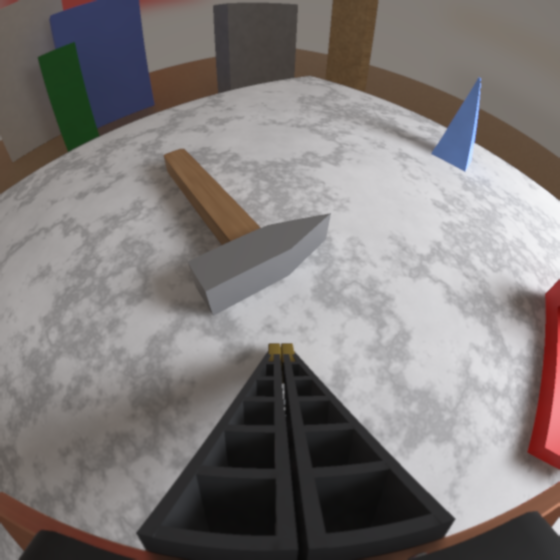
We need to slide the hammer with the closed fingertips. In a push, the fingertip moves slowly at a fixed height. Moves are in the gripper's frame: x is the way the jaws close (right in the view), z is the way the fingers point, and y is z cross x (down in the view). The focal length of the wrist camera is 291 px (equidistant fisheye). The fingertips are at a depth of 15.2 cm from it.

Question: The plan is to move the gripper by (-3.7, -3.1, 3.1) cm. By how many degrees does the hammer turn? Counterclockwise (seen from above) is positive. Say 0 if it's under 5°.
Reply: -20

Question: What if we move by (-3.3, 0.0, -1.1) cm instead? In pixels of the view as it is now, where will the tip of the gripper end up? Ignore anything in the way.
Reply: (215, 359)

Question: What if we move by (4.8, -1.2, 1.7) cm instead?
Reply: (360, 322)

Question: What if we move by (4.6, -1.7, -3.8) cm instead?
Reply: (392, 346)

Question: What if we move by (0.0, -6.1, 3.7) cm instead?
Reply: (280, 237)

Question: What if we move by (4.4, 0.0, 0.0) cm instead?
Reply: (360, 351)
